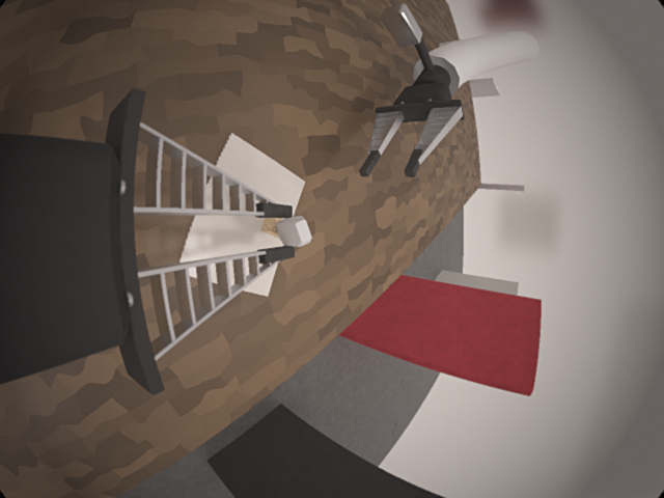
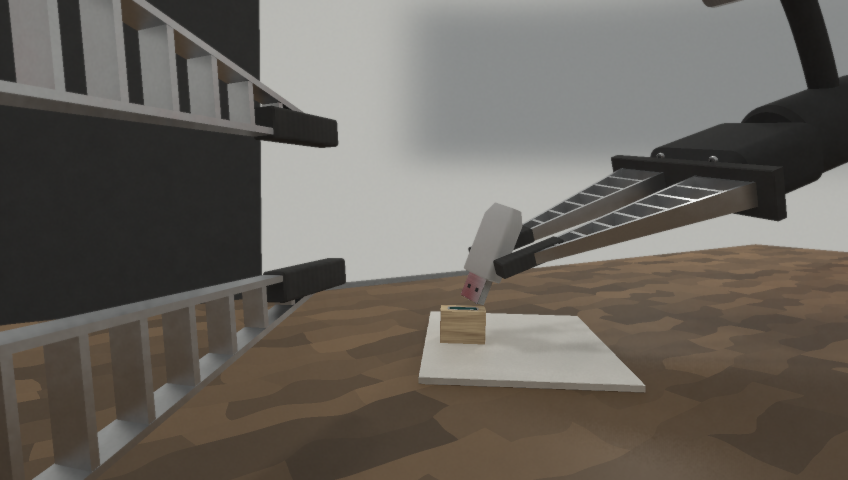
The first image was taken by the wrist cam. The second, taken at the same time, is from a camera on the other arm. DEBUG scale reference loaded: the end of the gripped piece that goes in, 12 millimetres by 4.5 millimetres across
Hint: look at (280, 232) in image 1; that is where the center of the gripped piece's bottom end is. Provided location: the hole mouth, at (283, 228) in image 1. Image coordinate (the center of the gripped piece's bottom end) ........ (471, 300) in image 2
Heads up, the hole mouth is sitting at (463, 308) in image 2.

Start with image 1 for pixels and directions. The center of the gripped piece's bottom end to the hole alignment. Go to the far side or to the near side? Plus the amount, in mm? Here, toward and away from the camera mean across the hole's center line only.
Far side, 5.1 mm
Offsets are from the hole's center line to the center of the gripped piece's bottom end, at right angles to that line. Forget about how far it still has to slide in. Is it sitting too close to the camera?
Yes
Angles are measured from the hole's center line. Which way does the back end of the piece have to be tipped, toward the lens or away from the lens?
Away from the lens
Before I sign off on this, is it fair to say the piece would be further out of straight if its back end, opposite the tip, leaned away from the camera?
No
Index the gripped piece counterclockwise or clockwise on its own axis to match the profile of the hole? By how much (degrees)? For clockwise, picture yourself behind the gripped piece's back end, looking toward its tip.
Counterclockwise, 49°
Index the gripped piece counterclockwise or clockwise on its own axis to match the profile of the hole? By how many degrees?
Counterclockwise, 49°
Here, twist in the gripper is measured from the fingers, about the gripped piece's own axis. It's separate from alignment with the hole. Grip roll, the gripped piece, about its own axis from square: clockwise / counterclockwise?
Counterclockwise
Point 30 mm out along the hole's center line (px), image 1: (310, 230)
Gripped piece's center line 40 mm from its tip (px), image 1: (300, 231)
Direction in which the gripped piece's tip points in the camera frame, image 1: [-0.49, -0.04, 0.87]
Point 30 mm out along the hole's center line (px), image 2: (464, 242)
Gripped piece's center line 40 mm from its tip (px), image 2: (503, 218)
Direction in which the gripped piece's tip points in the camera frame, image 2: [-0.36, 0.93, 0.07]
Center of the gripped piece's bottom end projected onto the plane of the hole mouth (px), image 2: (471, 306)
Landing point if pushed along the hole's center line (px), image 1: (277, 231)
